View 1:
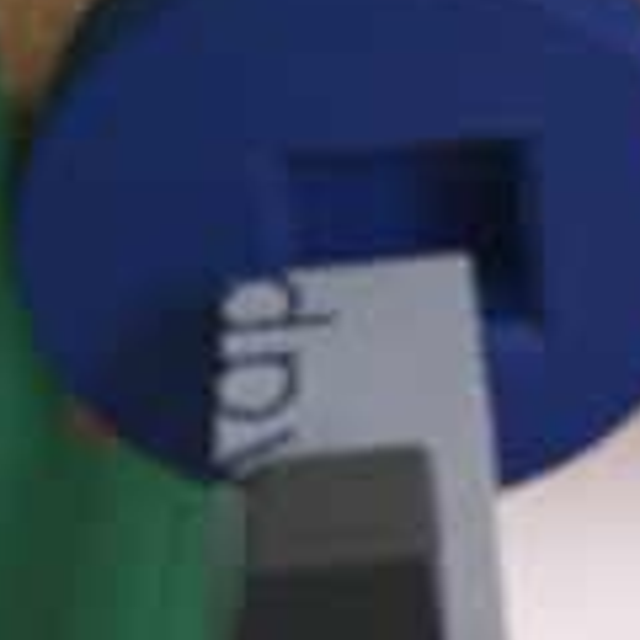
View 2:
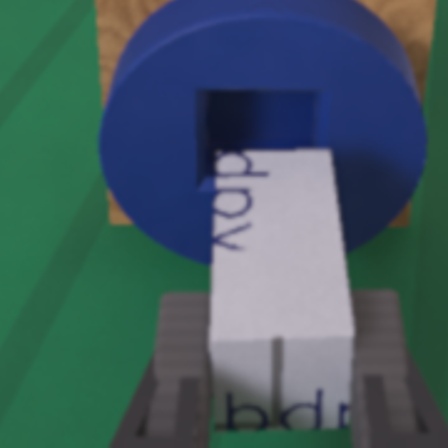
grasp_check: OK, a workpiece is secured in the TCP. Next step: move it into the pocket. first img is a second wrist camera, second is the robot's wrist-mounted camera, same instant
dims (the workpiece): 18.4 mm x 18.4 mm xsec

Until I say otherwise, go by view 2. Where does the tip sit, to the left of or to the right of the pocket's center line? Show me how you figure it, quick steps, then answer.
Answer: Tip at (273, 193), pocket at (261, 141)
Gap along the axis ≈ 8.2 mm
Pushed straight in, it lands at (273, 158)
Its miss has a component of 11.5 px right
Scale that way ≈ 5.64 px/mm
Offset = 11.5 / 5.64 = 2.0 mm
Answer: right
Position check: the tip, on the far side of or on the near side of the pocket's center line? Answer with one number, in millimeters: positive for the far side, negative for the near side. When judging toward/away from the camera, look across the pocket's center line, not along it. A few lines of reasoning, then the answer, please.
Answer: View 2: tip at (273, 193), pocket at (261, 141)
View 1: tip at (362, 355), pocket at (403, 255)
Let g be the gap along the axis, d the offset away from view 2's camera, and s the offset to the right in view 2
s ≈ 2.0 mm
In view 2 it looks 8.3 mm out along the axis: 0.67 g + 0.74 d - 0.01 s = 8.3
In view 1 it looks -3.6 mm across the axis (right is positive): -1.0 d + 0.08 s = -3.6
Solving: g = 8.3 mm, d = 3.8 mm
Answer: 3.8
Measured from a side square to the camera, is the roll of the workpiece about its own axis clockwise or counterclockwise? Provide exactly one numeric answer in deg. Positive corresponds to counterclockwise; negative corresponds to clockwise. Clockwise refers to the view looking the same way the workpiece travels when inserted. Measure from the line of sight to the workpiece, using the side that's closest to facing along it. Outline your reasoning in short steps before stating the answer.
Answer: Across its tip, its midline runs from (219, 195) to (327, 192)
Square to the camera, that would run from (219, 196) to (327, 190)
So it's rolled about 2° clockwise
Answer: -2
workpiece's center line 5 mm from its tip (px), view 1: (363, 406)
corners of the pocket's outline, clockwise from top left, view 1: (269, 169), (516, 147), (531, 337), (297, 358)
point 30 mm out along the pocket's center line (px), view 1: (419, 575)
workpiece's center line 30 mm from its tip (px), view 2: (280, 363)
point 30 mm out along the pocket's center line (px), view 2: (260, 291)
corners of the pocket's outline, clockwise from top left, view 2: (204, 95), (320, 97), (315, 185), (205, 184)
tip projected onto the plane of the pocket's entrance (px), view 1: (361, 279)
